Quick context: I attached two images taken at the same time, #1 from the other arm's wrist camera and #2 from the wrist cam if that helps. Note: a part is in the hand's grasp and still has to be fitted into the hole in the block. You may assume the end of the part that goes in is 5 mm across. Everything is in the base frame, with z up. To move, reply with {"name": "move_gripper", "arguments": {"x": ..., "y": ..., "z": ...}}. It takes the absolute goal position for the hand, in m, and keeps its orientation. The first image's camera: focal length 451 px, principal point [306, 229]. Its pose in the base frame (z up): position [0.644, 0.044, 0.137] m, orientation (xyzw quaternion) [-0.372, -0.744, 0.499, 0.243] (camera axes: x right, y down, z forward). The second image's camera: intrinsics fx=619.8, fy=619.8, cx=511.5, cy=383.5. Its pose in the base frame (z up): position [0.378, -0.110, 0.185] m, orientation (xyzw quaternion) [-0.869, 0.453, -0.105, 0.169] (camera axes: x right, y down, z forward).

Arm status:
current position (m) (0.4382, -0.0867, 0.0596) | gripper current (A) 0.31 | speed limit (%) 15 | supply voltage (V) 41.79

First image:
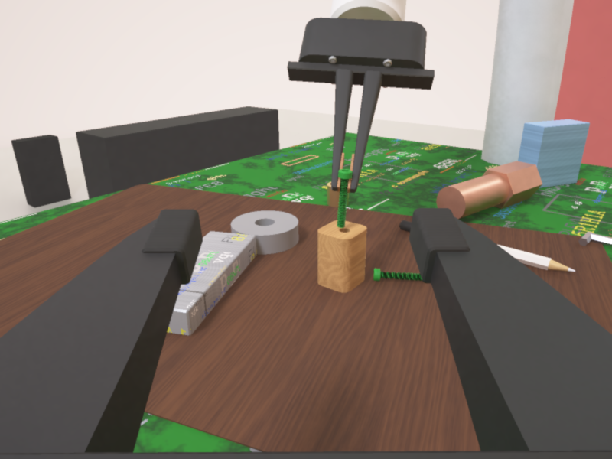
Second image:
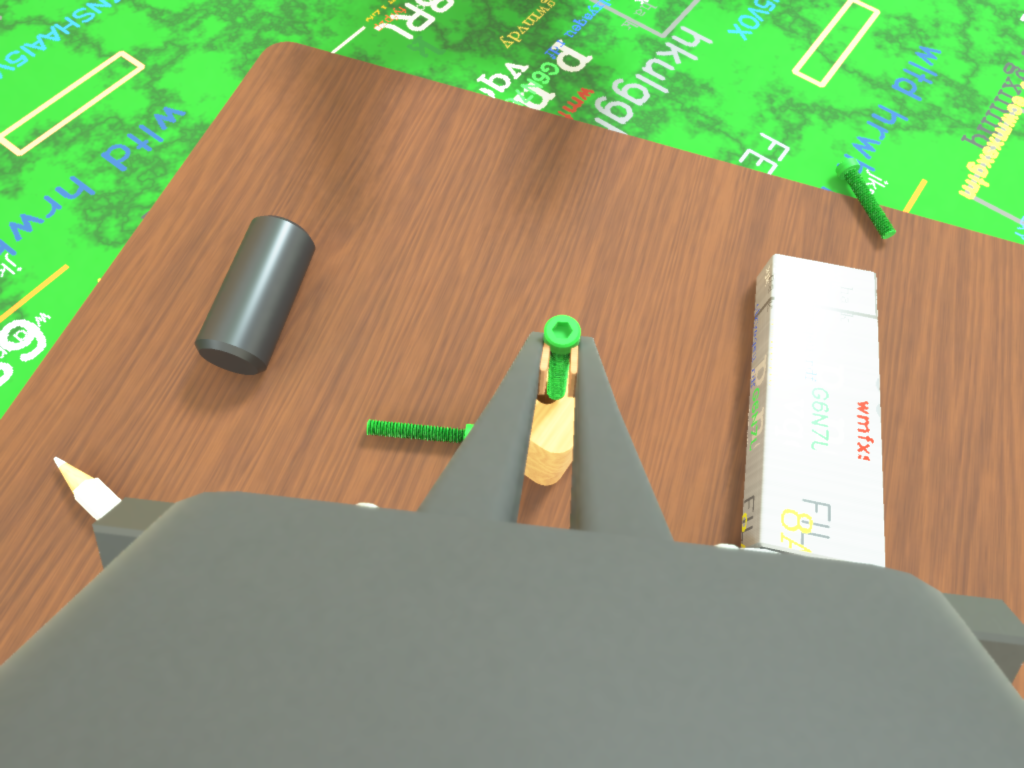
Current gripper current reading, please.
0.31 A
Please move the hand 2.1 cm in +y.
{"name": "move_gripper", "arguments": {"x": 0.4382, "y": -0.0657, "z": 0.0596}}
